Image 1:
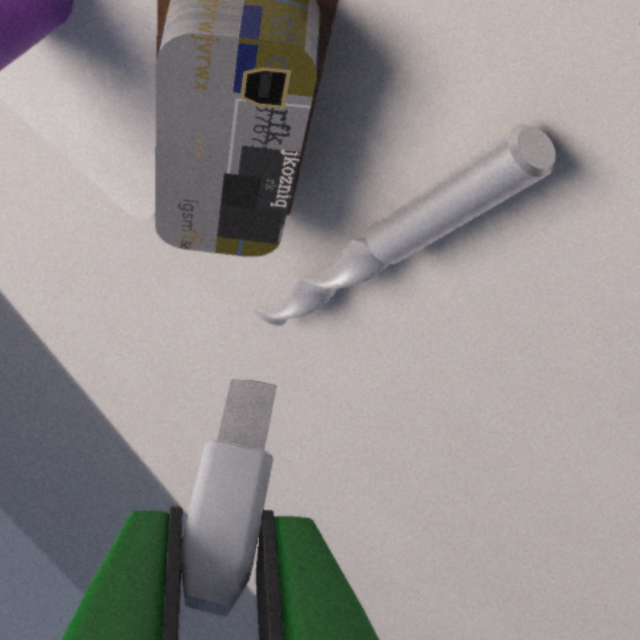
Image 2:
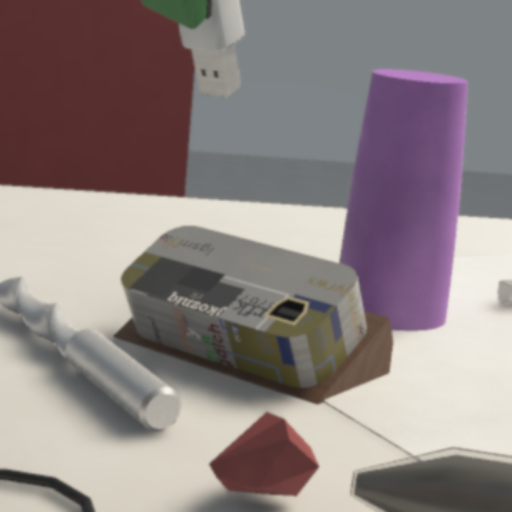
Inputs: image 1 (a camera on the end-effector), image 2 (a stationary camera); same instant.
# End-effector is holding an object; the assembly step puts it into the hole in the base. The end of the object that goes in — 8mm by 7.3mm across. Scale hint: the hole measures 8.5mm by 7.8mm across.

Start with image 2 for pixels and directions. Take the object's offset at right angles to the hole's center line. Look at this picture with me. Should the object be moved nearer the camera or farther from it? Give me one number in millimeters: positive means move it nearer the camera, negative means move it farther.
-1.6 mm

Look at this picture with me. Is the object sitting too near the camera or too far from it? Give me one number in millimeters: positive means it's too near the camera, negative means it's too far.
+1.6 mm

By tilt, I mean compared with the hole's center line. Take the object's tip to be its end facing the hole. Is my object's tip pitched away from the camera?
No.

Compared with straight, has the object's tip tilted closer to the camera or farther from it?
Closer to the camera.

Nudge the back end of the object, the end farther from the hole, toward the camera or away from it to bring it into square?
Toward the camera

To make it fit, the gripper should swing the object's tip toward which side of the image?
Right

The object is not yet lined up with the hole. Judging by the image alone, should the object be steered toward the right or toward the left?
Toward the right

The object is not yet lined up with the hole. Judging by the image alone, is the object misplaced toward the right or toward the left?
Toward the left

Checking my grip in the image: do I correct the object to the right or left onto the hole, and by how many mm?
Right, 3.4 mm
